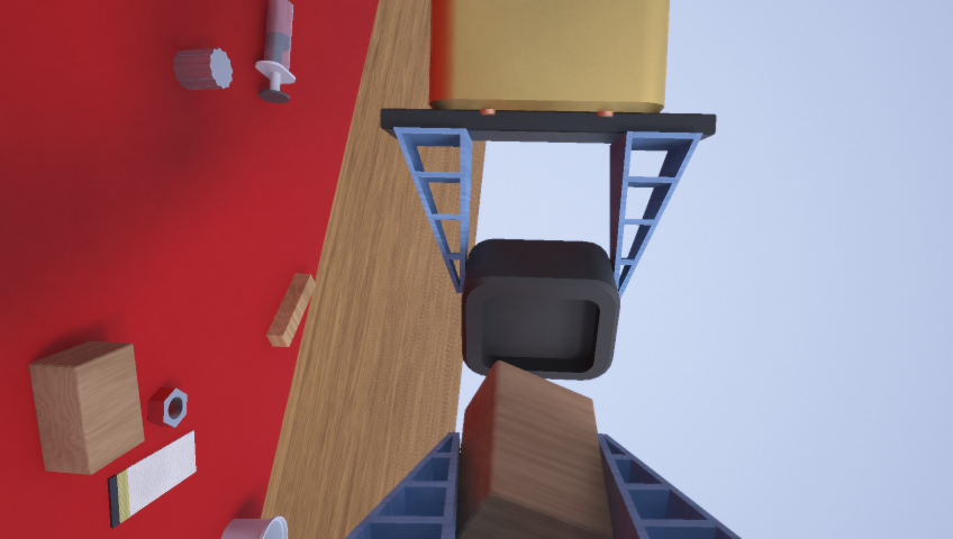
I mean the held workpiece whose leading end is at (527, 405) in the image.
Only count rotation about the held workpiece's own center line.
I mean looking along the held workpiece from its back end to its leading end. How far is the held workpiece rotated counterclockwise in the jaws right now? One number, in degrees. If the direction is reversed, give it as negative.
-25
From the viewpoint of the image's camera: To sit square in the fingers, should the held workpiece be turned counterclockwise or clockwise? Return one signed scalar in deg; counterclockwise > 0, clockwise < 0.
25
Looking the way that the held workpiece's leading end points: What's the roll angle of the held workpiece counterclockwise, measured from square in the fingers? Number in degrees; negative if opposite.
-25
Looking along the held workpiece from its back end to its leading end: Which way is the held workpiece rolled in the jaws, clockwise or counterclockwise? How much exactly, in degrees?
25° clockwise
